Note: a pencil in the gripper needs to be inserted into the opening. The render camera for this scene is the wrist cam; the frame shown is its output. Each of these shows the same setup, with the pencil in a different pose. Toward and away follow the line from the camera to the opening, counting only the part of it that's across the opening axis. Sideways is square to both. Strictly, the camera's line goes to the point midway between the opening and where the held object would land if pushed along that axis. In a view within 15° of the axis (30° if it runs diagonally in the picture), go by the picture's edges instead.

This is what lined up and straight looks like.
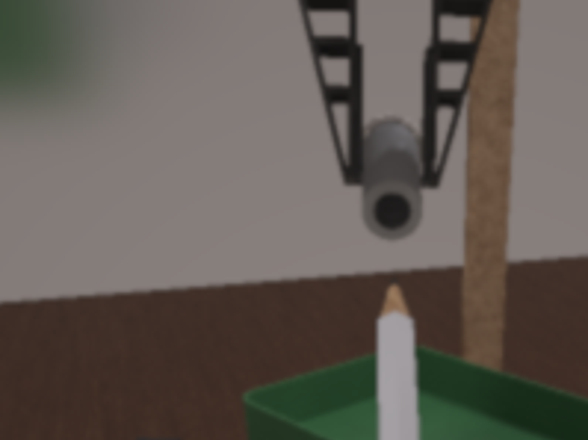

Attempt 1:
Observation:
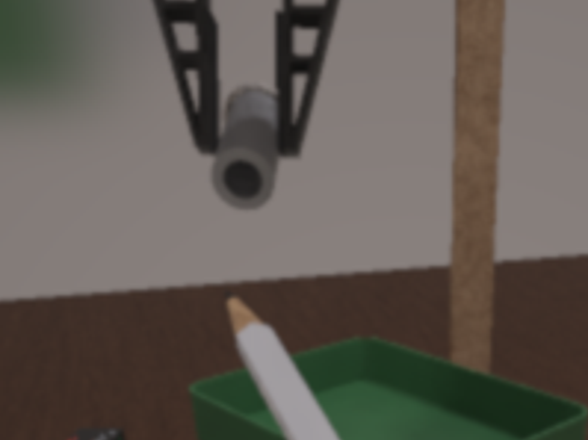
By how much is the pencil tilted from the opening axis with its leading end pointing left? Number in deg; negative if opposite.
22.4
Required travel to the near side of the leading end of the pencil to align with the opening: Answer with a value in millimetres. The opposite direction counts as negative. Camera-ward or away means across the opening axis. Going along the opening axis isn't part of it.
6
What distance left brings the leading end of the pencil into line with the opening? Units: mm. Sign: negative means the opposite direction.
2
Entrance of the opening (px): (242,180)
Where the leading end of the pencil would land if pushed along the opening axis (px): (245,203)

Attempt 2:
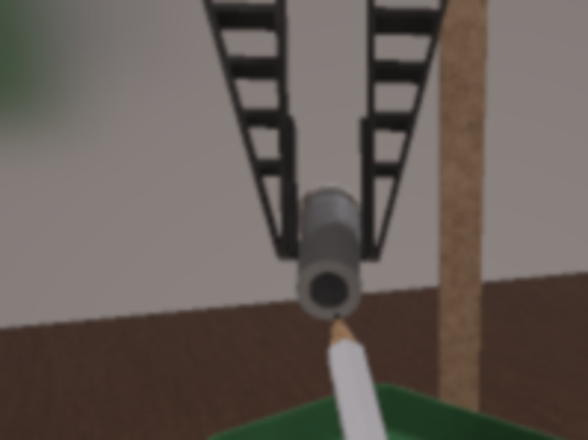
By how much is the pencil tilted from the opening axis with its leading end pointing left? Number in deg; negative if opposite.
6.1
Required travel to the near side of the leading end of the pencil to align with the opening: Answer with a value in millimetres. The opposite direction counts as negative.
2
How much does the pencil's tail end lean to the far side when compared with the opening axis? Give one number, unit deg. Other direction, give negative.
-4.9
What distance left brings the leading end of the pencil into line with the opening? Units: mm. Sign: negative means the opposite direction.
2
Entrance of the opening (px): (328,291)
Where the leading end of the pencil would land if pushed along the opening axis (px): (336,296)

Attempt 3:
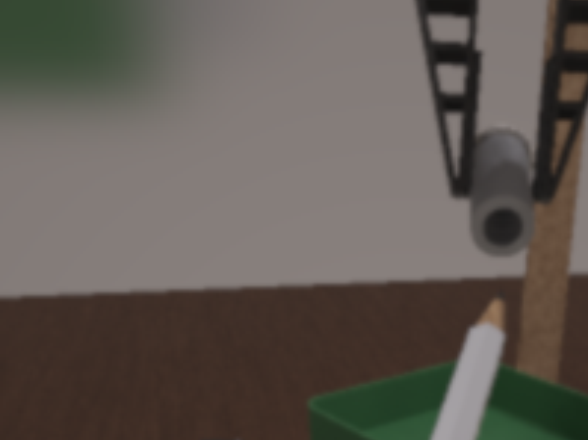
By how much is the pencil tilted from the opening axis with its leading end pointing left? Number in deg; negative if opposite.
-10.8
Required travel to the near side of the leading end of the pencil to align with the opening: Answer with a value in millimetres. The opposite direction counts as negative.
5
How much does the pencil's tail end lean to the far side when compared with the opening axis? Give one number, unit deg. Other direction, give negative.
-2.6
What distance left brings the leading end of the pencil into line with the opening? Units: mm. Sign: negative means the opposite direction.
-1
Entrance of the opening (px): (502,227)
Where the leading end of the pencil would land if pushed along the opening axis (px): (499,247)
